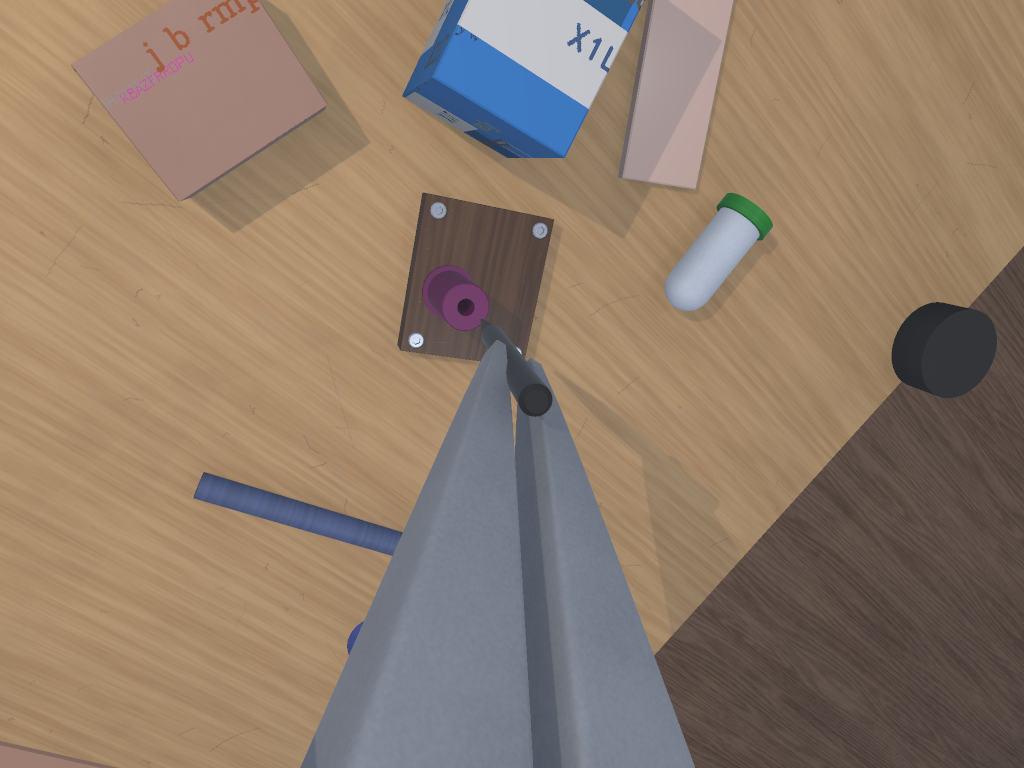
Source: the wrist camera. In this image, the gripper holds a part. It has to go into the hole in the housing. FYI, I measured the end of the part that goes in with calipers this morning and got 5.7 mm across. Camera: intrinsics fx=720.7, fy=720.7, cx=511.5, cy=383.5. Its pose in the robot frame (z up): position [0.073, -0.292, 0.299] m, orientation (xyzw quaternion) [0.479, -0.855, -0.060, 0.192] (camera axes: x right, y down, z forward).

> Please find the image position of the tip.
[481, 320]

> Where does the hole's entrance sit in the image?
[466, 307]

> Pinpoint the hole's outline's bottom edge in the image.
[466, 316]

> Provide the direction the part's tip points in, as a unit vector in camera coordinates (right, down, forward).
[-0.13, -0.23, 0.96]

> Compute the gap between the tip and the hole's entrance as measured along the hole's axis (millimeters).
26.6

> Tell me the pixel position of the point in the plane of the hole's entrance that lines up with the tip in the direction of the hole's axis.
[465, 305]

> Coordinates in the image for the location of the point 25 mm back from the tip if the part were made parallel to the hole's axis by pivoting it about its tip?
[501, 337]

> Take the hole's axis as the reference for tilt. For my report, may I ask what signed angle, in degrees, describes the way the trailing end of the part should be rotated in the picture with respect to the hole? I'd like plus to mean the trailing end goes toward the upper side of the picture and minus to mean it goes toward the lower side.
-4°

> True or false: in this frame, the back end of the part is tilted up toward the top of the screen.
True

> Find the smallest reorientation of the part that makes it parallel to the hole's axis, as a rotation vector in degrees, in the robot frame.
[5, -7, 0]

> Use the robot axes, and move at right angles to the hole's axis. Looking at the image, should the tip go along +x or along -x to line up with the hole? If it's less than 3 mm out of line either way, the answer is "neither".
neither

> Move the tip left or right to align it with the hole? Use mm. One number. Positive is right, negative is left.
0.3

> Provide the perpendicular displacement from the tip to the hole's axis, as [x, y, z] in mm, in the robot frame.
[-1.0, 0.1, 0.0]

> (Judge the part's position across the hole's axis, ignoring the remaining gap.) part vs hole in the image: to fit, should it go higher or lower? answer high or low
low

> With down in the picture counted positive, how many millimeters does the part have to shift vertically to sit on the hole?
0.9 mm

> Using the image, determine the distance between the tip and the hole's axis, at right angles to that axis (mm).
1.0
